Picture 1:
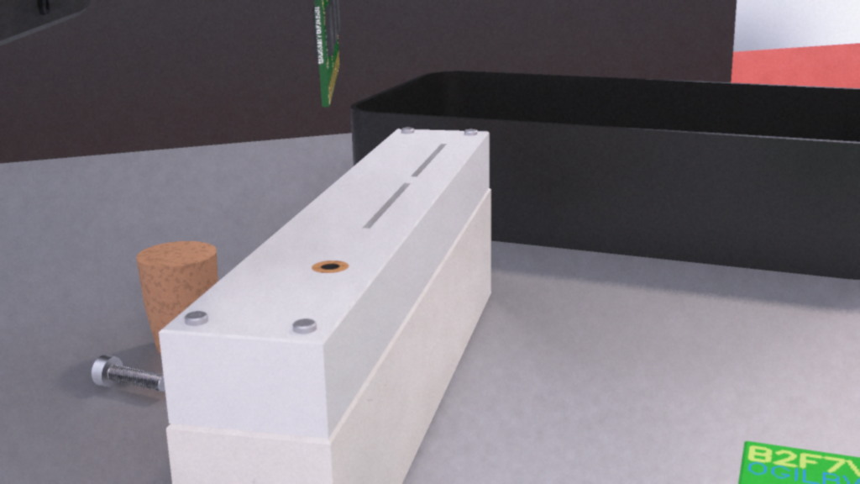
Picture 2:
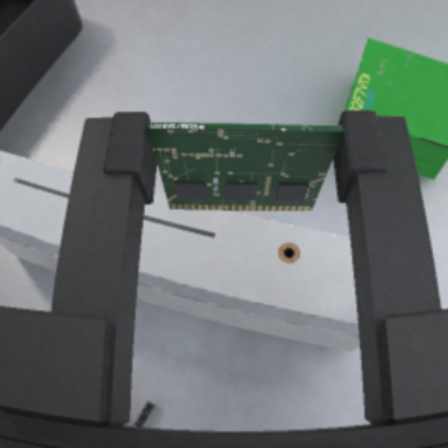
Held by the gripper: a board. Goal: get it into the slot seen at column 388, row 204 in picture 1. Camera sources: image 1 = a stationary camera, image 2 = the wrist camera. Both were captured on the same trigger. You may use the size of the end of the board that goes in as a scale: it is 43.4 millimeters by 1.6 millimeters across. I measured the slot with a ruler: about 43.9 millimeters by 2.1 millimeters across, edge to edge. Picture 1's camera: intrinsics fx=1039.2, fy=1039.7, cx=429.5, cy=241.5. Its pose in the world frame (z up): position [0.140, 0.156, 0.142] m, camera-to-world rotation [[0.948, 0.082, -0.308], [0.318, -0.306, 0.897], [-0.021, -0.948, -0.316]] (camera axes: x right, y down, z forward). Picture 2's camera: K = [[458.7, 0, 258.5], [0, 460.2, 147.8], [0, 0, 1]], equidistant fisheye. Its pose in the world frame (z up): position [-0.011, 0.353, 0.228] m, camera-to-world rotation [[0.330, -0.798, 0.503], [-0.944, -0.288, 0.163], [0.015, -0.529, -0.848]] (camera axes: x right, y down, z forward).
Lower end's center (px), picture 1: (331, 84)
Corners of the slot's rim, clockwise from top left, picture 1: (404, 182), (411, 183), (369, 228), (361, 228)
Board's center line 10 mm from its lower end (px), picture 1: (328, 41)
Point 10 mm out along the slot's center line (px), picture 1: (387, 168)
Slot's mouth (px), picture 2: (161, 222)
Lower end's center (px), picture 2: (241, 208)
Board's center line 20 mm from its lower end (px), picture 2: (242, 178)
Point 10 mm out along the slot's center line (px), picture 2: (157, 211)
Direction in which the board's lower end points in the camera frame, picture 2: [-0.06, 0.52, 0.85]
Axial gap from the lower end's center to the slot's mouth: 0.038 m
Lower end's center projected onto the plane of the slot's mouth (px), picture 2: (243, 250)
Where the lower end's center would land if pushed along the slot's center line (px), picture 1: (339, 242)

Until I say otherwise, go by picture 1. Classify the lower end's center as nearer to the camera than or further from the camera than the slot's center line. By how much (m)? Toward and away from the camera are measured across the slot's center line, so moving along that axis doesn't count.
0.032 m nearer

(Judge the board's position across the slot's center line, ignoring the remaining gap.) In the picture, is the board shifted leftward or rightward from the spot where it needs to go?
It's shifted leftward.

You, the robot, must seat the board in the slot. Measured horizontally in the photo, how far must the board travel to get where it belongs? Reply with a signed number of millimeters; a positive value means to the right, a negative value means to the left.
+13 mm

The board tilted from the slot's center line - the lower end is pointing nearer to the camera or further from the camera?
Further

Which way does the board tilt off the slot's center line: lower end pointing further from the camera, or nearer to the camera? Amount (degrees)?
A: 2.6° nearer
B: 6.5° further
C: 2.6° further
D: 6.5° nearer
C

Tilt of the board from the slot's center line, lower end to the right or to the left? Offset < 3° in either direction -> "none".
none

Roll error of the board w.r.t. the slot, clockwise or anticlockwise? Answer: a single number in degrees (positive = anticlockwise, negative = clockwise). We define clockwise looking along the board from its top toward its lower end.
14.5
